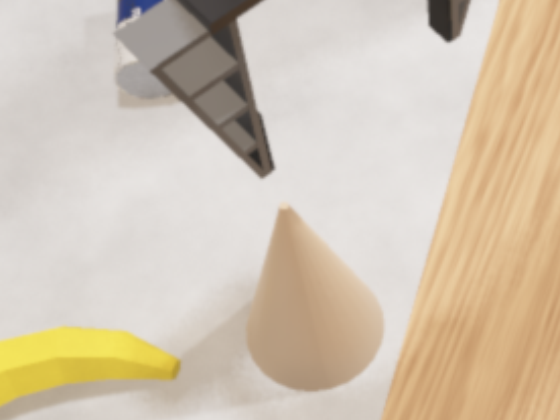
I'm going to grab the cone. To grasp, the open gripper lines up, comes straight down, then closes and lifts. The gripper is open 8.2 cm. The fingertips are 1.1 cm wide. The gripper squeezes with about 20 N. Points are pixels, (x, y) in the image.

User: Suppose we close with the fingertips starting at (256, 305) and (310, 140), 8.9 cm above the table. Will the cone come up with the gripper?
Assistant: Yes.
